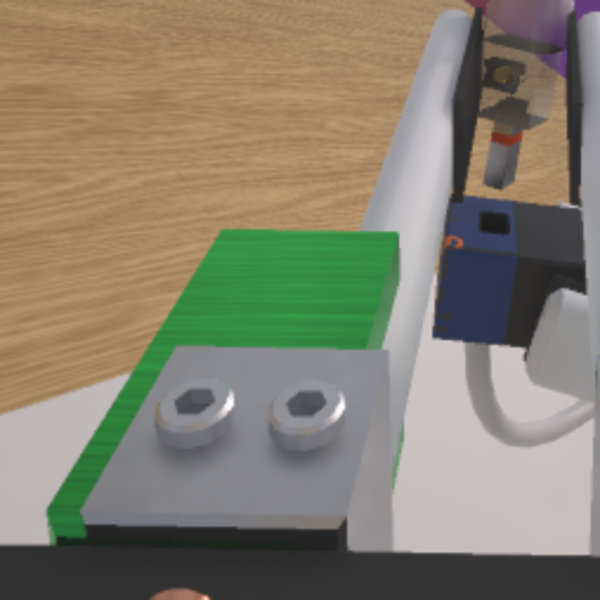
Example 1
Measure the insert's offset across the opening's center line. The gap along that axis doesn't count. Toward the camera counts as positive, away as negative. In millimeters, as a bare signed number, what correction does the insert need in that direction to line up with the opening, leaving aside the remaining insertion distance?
8.0

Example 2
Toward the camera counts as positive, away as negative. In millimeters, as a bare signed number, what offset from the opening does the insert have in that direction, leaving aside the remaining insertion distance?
-8.0

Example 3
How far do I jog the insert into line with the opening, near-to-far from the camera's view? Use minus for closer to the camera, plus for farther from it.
-8.0 mm

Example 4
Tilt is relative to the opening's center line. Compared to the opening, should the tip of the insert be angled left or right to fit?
Right.

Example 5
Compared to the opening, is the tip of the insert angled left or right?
Left.

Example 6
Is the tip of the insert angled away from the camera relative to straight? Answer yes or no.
no

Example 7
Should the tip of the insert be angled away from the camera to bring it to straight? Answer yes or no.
yes
